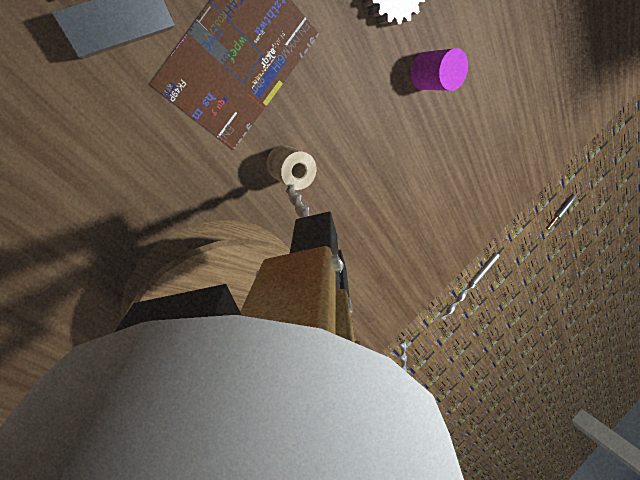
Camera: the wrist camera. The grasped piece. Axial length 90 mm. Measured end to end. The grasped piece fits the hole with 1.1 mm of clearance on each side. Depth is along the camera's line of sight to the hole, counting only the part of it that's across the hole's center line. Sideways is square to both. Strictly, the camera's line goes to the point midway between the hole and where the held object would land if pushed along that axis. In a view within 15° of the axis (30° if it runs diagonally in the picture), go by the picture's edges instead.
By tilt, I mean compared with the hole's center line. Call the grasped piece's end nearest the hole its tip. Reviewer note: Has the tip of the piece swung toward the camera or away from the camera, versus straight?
The tip has swung 7° away from the camera.
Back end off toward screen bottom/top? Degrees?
Toward screen bottom, 10°
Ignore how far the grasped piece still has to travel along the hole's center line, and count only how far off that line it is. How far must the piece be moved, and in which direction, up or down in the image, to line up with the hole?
11.5 mm up
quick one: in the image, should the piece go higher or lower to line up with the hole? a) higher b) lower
a
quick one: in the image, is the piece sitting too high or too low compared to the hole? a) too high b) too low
b
